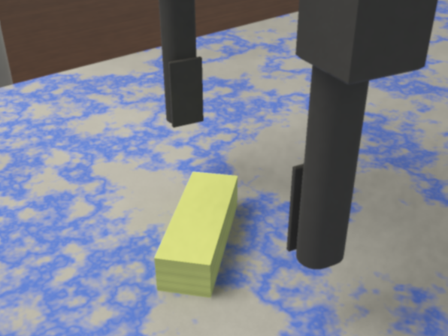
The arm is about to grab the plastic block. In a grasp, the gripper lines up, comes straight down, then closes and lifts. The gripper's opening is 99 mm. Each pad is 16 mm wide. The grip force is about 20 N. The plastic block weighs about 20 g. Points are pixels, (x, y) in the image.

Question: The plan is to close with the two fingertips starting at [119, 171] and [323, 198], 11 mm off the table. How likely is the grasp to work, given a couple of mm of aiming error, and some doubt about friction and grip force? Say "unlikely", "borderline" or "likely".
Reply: likely
